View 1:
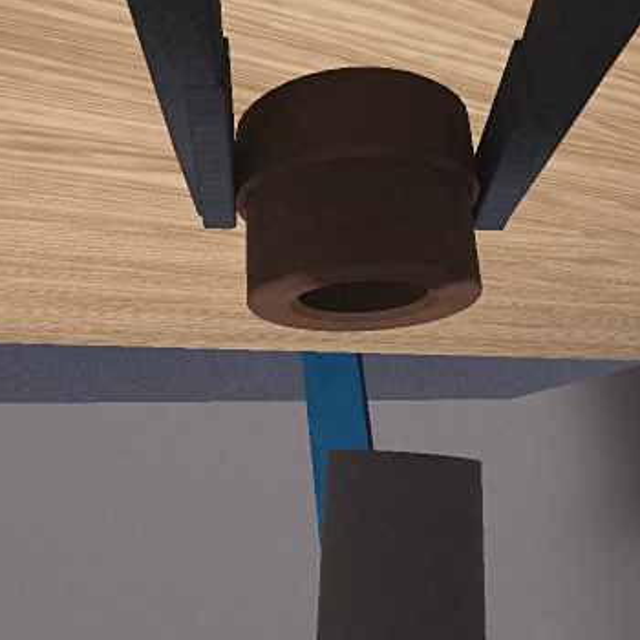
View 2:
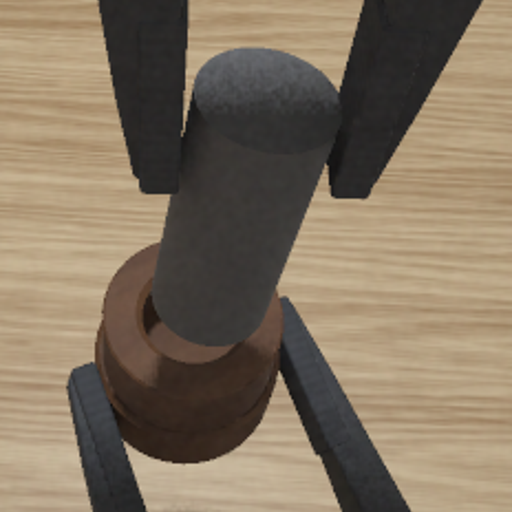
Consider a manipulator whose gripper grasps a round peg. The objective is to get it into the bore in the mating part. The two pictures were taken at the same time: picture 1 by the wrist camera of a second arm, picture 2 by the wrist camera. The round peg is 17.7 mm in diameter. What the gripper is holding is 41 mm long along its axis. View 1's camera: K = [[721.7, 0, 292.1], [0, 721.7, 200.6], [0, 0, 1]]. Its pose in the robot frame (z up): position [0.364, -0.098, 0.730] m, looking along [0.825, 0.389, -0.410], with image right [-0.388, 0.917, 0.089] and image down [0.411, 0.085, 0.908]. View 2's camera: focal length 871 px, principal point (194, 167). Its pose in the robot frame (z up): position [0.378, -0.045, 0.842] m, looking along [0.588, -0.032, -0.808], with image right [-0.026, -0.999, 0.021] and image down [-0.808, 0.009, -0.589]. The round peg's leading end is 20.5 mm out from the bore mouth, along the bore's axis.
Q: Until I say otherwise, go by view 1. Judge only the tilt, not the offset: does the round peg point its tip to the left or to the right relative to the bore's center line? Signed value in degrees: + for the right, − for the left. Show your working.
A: Tip at (402, 456)
10 mm back along its center line: (401, 552)
If it were straight, that would be at (410, 552)
The difference has a component of 9.6 px to the left
At about 9.13 px/mm, that's 9.6 / 9.13 = 1.1 mm
Its tail end leans asin(1.1 / 10) = 6° that way, so its tip points to the right
So: 6
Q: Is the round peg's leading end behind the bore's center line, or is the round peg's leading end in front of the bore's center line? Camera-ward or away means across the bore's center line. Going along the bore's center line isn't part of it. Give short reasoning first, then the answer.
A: View 1: tip at (402, 456), bore at (363, 303)
View 2: tip at (209, 294), bore at (193, 312)
Let g be the gap along the axis, d the offset away from view 1's camera, and s the offset to the right in view 1
s ≈ 3.4 mm
In view 1 it looks 17.8 mm out along the axis: 0.96 g + 0.27 d = 17.8
In view 2 it looks 2.0 mm across the axis (right is positive): -0.64 d - 0.77 s = 2.0
Solving: g = 20.6 mm, d = -7.2 mm
So: in front
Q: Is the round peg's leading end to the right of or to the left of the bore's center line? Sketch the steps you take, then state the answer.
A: Tip at (402, 456), bore at (363, 303)
Gap along the axis ≈ 20.5 mm
Pushed straight in, it lands at (387, 286)
Its miss has a component of 25.8 px to the right
Scale that way ≈ 7.6 px/mm
Offset = 25.8 / 7.6 = 3.4 mm
So: right
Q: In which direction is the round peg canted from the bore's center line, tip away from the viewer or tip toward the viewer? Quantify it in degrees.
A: toward, 1°
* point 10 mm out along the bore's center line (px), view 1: (368, 377)
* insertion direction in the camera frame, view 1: [-0.03, -0.91, 0.41]
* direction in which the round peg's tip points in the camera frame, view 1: [0.07, -0.92, 0.38]
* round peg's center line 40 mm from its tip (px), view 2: (266, 106)
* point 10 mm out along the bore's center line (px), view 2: (198, 284)
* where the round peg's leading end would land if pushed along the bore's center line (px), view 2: (198, 354)
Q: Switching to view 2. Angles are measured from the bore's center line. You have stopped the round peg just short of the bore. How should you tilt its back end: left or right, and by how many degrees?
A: Left, 4°
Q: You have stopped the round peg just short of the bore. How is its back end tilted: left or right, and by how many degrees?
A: Right, 4°
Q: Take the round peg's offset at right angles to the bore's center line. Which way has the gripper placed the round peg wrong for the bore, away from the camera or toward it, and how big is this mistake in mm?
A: Toward the camera, 7.7 mm.
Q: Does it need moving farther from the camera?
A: Yes.
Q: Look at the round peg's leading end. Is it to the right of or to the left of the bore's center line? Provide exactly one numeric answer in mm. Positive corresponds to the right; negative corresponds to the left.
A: 2.1
